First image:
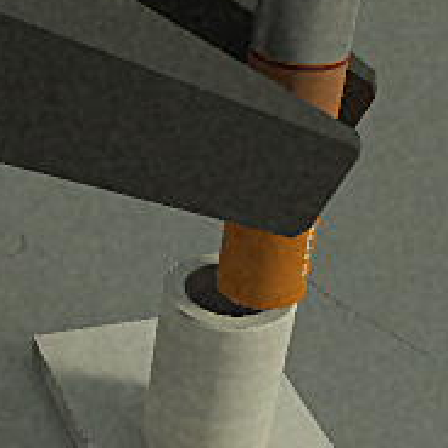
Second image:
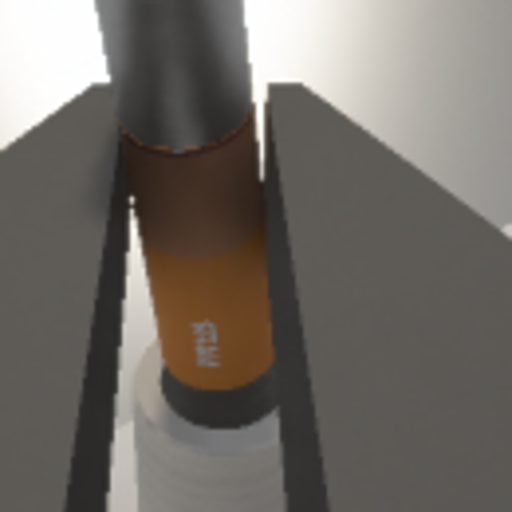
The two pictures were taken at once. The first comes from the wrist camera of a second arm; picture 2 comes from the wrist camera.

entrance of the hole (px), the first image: [230, 289]
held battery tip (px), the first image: [259, 289]
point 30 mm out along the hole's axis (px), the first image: [271, 57]
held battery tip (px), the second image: [220, 345]
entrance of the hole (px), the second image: [222, 380]
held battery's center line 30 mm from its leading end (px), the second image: [183, 97]
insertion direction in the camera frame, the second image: [0.00, 0.75, 0.66]
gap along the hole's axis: 0.7 mm
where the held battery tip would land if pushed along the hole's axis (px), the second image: [220, 350]
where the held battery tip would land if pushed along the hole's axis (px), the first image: [258, 294]
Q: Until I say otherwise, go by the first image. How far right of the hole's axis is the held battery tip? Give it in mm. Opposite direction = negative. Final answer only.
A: 3.4
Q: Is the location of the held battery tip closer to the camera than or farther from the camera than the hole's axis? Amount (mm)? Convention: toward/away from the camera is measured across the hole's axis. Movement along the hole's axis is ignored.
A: 0.0 mm
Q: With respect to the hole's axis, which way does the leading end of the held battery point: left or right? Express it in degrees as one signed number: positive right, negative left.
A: 1
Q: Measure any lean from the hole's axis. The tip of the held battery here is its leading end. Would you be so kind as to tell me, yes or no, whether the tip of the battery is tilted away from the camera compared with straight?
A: No
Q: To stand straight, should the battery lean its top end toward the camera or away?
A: toward
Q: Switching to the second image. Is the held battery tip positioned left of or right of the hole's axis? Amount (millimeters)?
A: left, 0.3 mm
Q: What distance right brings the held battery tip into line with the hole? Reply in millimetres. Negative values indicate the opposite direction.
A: 0.3
